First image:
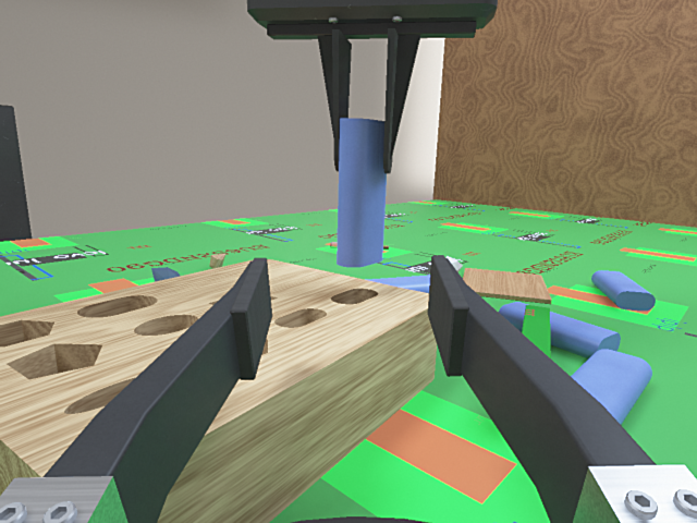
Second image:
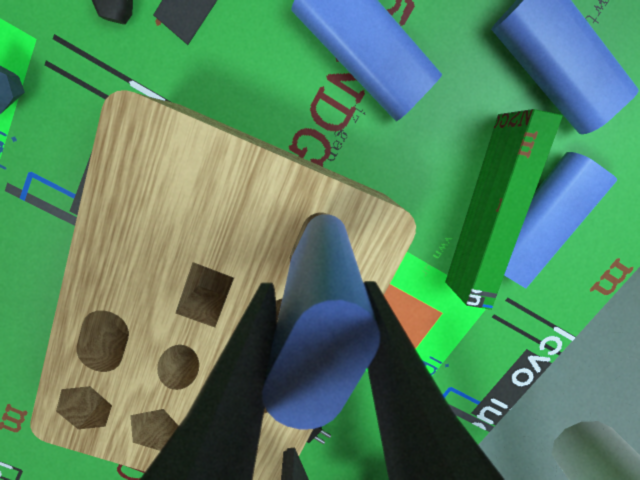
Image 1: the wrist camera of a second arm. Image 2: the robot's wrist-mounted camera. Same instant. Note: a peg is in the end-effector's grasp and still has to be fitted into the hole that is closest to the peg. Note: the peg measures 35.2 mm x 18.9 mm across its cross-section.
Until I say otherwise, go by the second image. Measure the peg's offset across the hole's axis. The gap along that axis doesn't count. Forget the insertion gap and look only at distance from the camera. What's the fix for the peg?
Move it away from the camera.

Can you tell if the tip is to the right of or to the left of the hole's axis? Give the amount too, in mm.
Right, 1.5 mm

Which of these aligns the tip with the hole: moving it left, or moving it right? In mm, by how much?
Left, 1.5 mm

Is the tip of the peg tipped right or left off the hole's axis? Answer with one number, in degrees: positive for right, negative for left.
0.0

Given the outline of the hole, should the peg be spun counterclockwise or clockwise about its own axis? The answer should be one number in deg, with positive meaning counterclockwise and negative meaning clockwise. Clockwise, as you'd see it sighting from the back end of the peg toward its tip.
2.6

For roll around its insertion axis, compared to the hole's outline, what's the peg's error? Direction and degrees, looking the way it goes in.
Clockwise 2.6°

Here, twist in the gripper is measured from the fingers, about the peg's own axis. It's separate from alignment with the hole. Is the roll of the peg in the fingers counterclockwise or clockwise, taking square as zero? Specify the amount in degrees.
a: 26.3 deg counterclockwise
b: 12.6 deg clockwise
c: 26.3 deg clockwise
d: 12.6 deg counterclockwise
c

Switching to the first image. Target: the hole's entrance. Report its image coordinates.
[355, 295]

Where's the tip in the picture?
[360, 261]

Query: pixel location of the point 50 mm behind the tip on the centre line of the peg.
[363, 180]

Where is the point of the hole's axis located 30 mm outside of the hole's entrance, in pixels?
[356, 249]

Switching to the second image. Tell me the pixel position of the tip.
[318, 249]

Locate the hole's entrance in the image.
[314, 245]

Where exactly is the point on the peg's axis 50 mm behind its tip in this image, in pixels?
[318, 298]

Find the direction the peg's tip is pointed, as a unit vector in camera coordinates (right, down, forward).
[-0.01, -0.29, 0.96]

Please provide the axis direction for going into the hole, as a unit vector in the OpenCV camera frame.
[-0.01, -0.29, 0.96]

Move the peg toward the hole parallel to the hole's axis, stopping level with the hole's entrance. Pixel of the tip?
[317, 237]

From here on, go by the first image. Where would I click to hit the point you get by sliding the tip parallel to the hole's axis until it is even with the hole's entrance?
[358, 294]
